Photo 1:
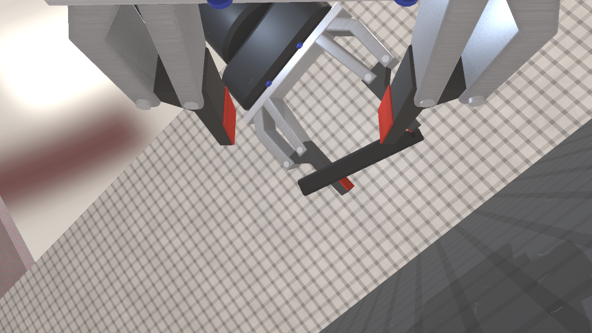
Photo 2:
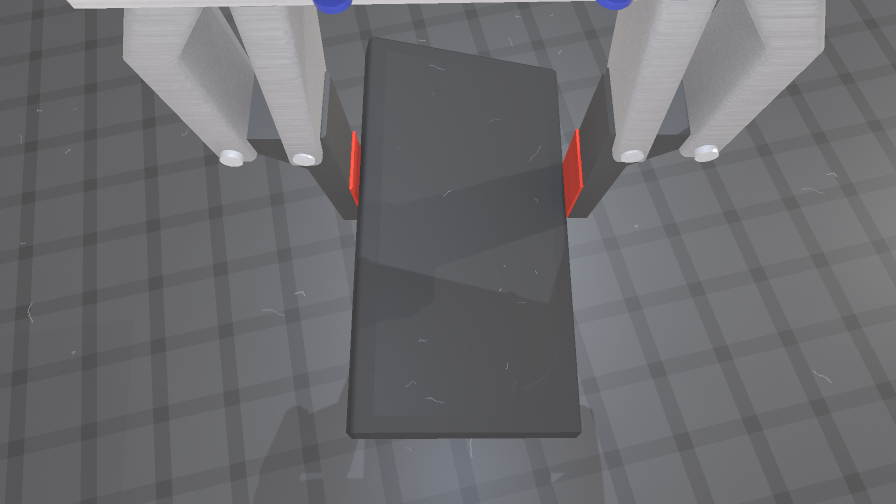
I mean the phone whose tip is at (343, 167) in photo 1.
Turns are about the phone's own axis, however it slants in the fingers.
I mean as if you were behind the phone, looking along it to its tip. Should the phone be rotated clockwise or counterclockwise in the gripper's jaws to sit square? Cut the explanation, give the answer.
clockwise
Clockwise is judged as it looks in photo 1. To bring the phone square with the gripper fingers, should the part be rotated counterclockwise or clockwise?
counterclockwise
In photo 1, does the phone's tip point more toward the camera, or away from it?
toward
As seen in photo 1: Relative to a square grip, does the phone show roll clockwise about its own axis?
yes
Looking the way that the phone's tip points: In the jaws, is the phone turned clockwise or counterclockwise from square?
counterclockwise
